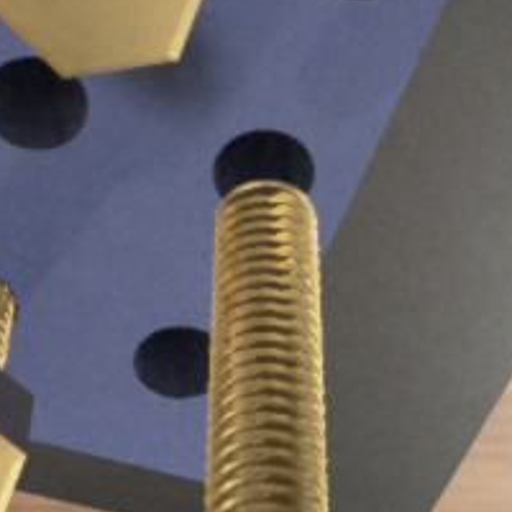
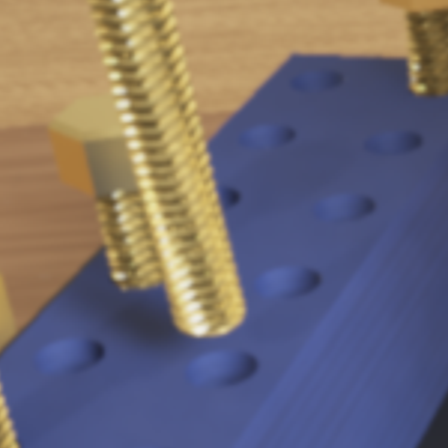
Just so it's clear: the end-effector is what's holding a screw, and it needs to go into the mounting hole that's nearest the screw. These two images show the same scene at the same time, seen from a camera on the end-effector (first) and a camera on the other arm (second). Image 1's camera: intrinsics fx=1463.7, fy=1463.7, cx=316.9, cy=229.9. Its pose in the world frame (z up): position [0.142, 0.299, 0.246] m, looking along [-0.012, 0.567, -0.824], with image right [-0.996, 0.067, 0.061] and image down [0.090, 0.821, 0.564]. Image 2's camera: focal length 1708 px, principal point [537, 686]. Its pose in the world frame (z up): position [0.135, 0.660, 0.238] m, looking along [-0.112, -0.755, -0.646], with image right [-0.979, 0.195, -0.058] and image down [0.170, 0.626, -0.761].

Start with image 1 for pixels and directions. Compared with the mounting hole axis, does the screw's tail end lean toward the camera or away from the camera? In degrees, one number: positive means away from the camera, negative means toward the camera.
7
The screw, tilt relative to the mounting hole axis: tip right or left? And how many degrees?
Right, 2 degrees
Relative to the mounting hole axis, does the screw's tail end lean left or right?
Left
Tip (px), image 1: [266, 215]
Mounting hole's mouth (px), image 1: [263, 173]
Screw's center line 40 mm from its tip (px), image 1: [266, 483]
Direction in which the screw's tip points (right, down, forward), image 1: [-0.03, -0.66, 0.75]
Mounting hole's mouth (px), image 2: [221, 368]
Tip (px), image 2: [211, 317]
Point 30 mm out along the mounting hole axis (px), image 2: [188, 203]
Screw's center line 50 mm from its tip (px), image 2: [137, 32]
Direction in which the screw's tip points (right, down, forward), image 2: [0.08, 0.68, 0.73]
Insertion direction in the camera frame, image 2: [0.06, 0.76, 0.65]
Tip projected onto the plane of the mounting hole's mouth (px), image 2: [221, 368]
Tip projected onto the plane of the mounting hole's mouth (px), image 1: [263, 172]
